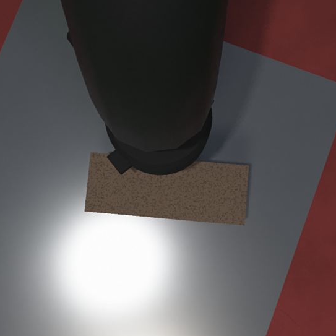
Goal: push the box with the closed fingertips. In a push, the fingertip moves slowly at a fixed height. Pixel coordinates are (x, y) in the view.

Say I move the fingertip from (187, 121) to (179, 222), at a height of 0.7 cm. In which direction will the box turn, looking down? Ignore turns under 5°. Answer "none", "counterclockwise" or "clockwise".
clockwise
